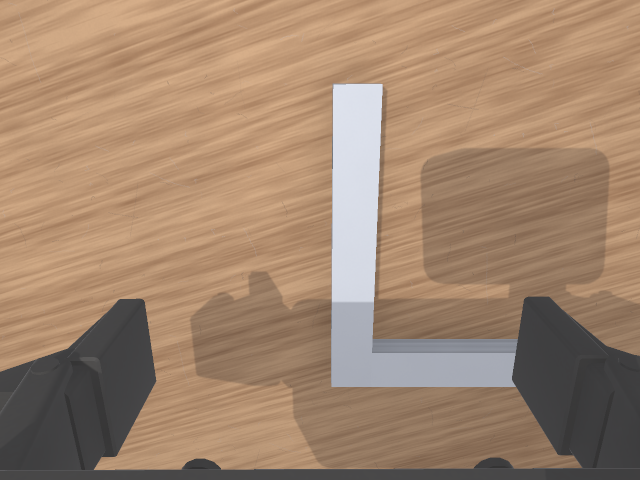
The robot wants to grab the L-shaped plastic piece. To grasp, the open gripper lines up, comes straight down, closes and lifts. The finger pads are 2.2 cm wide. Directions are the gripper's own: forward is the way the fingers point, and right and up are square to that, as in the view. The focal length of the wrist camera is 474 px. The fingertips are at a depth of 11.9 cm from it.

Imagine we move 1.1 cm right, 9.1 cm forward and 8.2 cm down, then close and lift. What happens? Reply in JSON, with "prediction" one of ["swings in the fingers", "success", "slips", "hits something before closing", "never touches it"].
{"prediction": "hits something before closing"}

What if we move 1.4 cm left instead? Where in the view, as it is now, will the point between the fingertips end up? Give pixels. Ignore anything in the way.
(280, 341)

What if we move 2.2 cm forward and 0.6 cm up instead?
(331, 281)
